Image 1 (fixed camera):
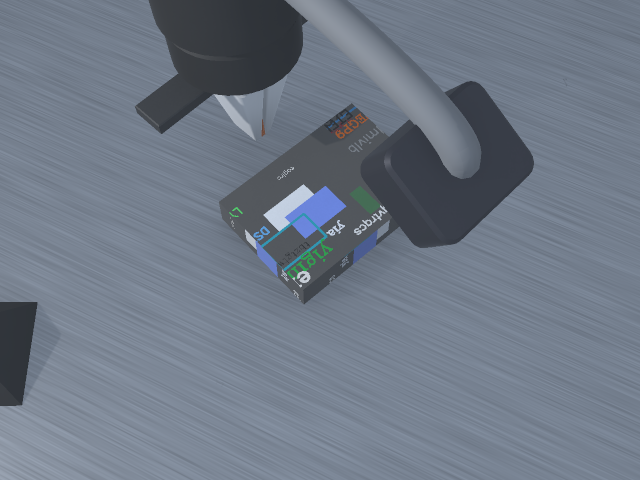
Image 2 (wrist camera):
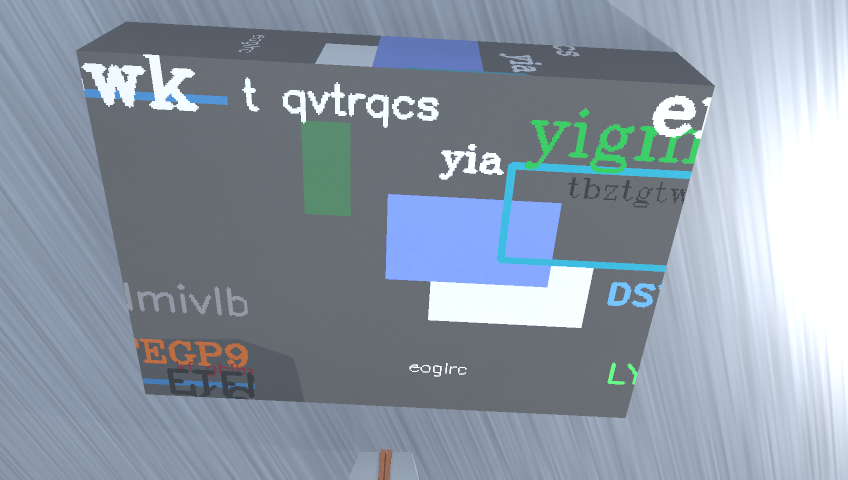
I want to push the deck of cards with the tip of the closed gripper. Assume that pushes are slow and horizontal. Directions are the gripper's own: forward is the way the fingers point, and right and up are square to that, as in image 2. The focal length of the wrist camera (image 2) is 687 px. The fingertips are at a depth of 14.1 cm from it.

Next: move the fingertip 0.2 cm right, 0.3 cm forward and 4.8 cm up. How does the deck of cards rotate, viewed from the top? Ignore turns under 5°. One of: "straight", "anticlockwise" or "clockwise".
straight

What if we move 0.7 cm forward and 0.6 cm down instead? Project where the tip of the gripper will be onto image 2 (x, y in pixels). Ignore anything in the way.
(390, 465)
